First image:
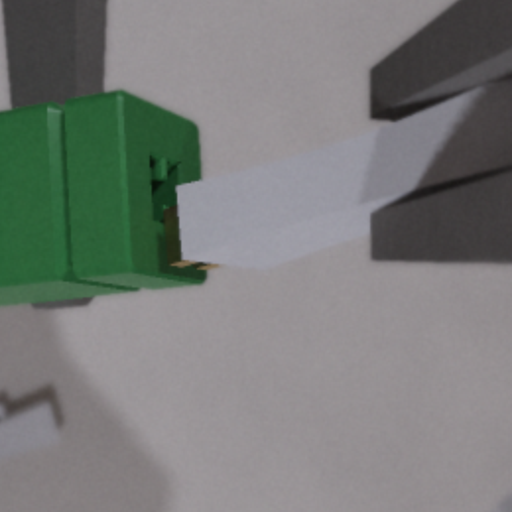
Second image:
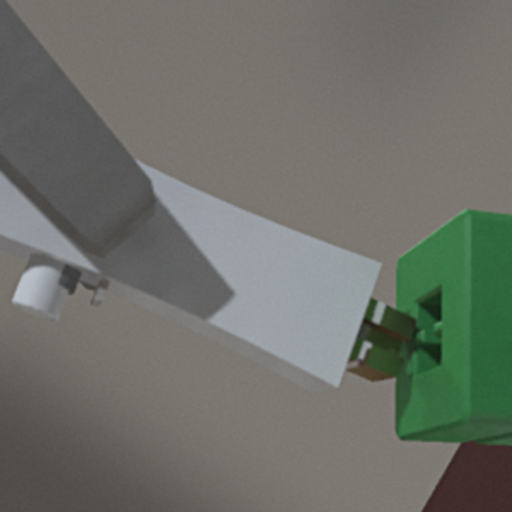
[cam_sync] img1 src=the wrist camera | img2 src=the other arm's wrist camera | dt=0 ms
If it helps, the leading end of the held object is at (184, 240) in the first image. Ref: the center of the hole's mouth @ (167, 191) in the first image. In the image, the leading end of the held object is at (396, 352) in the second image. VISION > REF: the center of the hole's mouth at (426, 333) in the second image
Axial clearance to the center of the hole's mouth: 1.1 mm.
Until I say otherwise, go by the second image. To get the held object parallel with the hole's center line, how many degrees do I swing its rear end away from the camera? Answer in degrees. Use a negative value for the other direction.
1

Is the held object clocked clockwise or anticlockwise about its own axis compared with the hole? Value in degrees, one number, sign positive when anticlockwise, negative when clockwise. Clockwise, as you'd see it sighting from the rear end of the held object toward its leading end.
-3

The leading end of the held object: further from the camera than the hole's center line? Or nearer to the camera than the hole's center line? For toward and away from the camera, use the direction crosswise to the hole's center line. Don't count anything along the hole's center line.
Further

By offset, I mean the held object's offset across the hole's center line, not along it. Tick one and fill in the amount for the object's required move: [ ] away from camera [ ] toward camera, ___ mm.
Toward camera, 4.6 mm

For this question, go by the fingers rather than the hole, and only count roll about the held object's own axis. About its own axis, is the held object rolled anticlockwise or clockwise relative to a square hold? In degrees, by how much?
2° clockwise

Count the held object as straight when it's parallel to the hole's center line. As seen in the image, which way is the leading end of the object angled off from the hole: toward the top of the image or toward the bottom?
bottom

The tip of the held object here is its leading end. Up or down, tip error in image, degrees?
Down 19°
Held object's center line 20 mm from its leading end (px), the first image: (345, 192)
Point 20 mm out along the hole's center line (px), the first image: (362, 164)
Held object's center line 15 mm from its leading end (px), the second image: (240, 281)
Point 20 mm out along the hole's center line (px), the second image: (189, 314)
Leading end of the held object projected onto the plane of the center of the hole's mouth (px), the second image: (407, 353)
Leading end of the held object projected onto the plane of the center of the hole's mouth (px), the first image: (174, 241)
